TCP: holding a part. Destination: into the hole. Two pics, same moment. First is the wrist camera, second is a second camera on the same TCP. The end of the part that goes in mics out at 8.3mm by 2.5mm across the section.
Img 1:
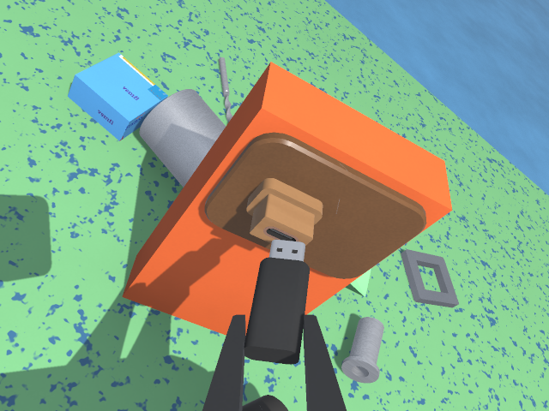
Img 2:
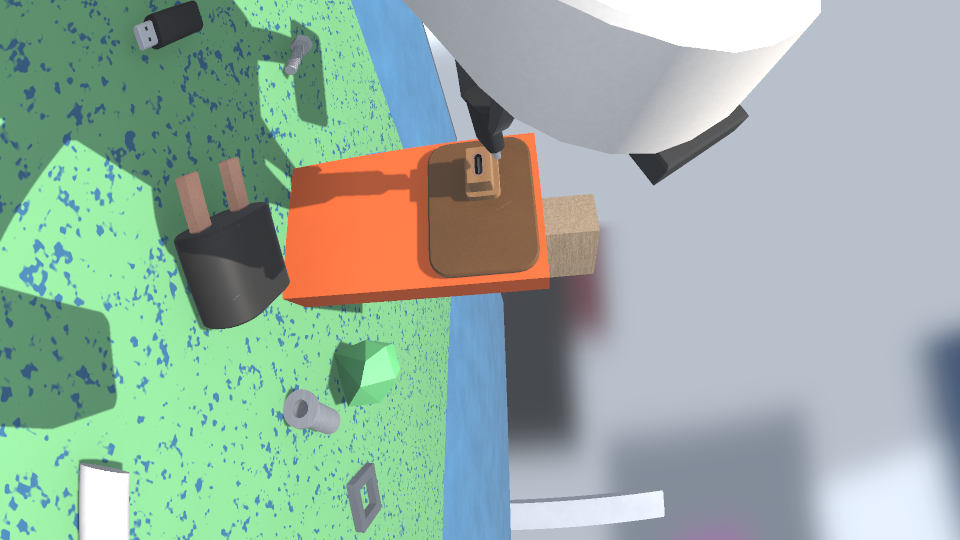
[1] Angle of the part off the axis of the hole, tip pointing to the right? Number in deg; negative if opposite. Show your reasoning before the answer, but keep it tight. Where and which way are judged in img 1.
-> Tip at [288, 243]
20 mm back along its center line: [277, 314]
If it were straight, that would be at [280, 315]
The difference has a component of 3.0 px to the left
At about 4.57 px/mm, that's 3.0 / 4.57 = 0.7 mm
Its tail end leans asin(0.7 / 20) = 2° that way, so its tip points to the right
So: 2
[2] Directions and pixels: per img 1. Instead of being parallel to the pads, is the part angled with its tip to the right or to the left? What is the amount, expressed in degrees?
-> 8° right
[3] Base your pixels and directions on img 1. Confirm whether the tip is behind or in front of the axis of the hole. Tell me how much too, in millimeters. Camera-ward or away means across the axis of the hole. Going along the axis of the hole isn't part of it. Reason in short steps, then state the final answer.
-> Img 1: tip at [288, 243], hole at [281, 236]
Img 2: tip at [493, 151], hole at [478, 164]
Let g be the gap along the axis, d the offset away from img 1's camera, and s the offset to the right in img 1
s ≈ 2.1 mm
In img 1 it looks 1.5 mm out along the axis: 0.79 g + 0.62 d - 0.01 s = 1.5
In img 2 it looks 6.3 mm across the axis (right is positive): -0.97 d + 0.24 s = 6.3
Solving: g = 6.6 mm, d = -6.0 mm
So: 6.0 mm in front
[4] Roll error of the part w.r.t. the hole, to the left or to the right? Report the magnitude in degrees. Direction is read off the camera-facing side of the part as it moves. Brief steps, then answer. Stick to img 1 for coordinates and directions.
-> Across its tip, its midline runs from [272, 241] to [305, 245]
Matched to the hole, that would run from [274, 236] to [302, 250]
So it's rolled about 31° to the left
So: 31° left
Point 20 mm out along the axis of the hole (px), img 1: [272, 302]
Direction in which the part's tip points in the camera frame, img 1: [0.14, -0.73, 0.67]
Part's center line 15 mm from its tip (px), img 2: [487, 127]
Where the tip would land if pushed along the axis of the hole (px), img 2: [495, 160]
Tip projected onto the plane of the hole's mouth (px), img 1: [291, 222]
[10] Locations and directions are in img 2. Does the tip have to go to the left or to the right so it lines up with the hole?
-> Left
